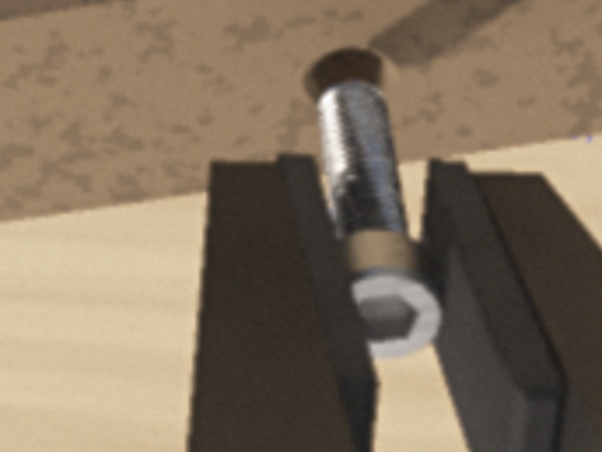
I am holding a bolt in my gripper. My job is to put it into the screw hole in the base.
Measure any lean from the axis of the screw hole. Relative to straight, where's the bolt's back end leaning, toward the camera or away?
It's leaning toward the camera.

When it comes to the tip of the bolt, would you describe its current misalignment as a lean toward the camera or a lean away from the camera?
Away
